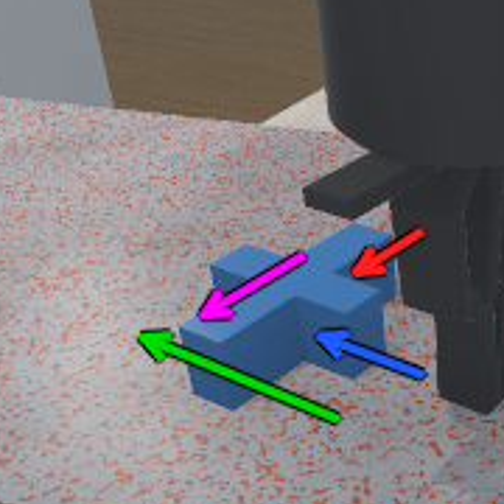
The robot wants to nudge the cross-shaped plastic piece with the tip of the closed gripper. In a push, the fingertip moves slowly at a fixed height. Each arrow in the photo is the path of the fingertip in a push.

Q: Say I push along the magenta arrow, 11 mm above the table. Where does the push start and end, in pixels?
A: From [301, 256] to [204, 314]

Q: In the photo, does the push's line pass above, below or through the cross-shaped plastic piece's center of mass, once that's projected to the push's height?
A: Above it

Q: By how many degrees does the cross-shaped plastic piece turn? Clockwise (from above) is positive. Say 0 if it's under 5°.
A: -43
